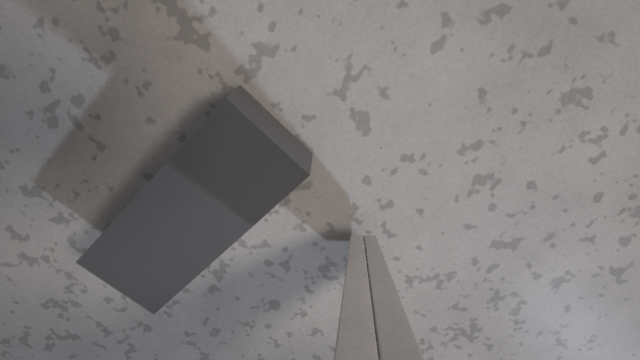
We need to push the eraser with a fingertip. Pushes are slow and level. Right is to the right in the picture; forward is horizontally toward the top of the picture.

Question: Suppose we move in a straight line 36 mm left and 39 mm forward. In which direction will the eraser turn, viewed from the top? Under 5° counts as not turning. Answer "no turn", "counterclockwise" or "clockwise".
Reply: counterclockwise
